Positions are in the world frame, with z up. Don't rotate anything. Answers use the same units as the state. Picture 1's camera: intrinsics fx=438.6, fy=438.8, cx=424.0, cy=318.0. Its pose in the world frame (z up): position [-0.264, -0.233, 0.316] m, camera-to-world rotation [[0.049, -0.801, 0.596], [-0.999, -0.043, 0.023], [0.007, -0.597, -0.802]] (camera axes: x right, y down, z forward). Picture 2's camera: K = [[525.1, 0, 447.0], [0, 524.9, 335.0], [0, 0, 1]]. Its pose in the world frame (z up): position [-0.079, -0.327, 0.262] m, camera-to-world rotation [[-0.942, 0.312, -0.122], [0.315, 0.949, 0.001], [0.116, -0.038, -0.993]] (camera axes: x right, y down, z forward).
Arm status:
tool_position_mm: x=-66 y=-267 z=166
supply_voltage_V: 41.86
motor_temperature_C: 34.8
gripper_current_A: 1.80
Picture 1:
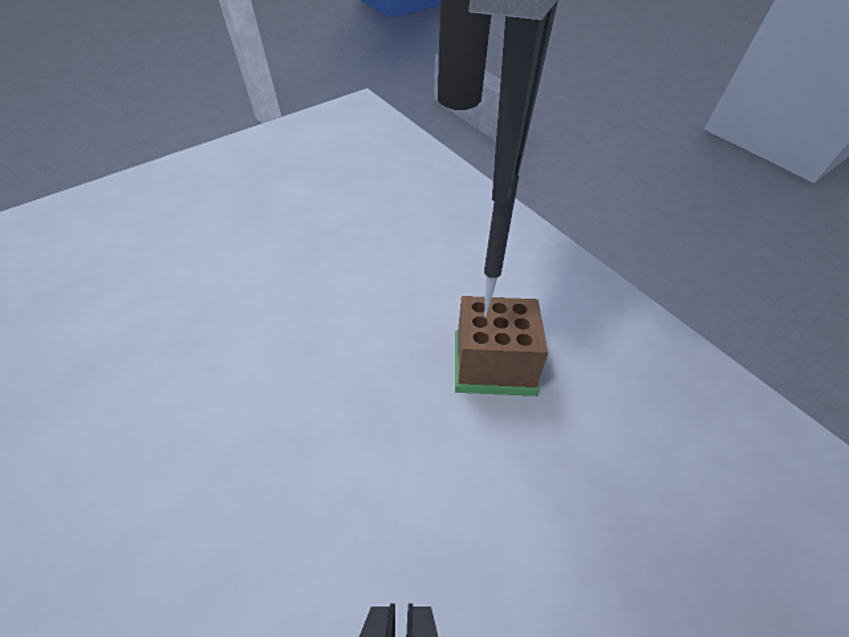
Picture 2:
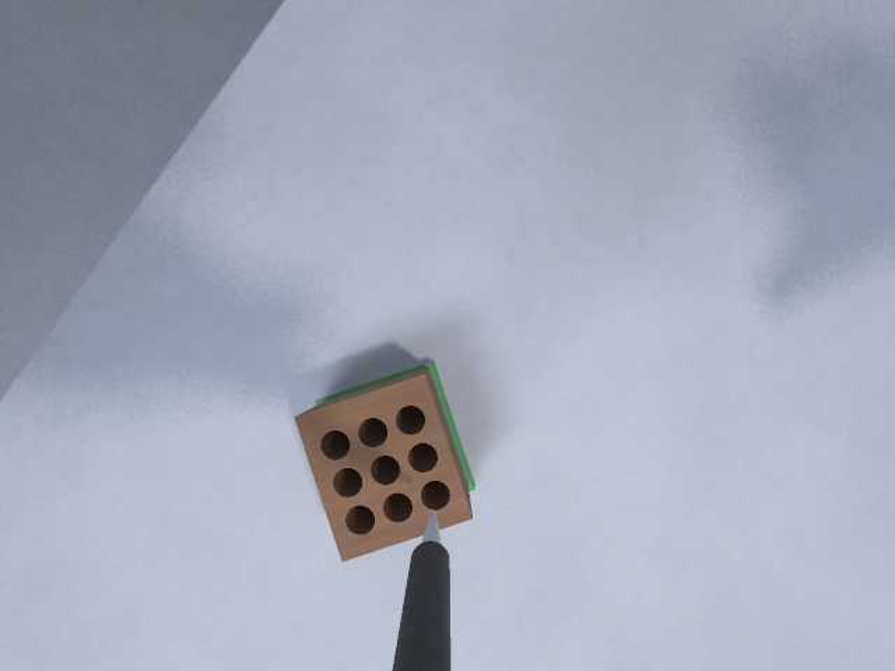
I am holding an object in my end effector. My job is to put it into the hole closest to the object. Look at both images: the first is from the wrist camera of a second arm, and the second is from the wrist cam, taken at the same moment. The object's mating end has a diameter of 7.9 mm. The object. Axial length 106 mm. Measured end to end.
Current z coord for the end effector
166 mm
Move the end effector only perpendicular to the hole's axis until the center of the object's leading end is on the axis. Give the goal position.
x=-66 y=-266 z=166
